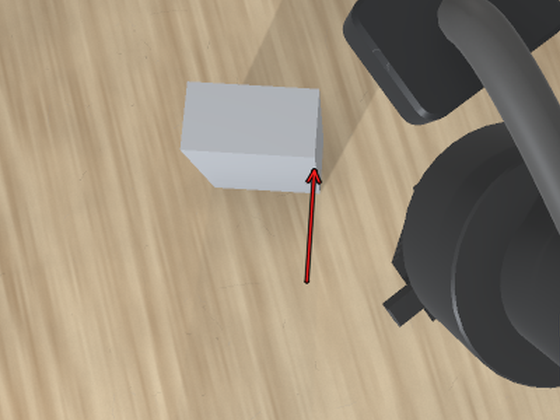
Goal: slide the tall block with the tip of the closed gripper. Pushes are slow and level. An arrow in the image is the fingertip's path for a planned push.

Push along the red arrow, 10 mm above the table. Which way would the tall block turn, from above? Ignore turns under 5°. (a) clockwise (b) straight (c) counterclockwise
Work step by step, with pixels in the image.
The push goes from (306, 281) to (314, 170).
In the image, it goes mostly up.
The center of mass is at (261, 143). Projected to the push's height, it's at (268, 159).
The push's line passes right of the center of mass.
Pushing up, right of the center of mass, turns it counterclockwise.
Answer: c
